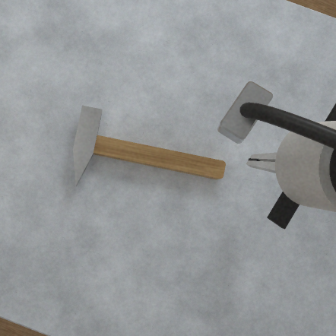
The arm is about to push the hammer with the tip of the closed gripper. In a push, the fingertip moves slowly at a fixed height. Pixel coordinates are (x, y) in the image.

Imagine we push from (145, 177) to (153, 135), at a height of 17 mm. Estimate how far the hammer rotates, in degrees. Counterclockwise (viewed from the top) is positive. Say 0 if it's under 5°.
28
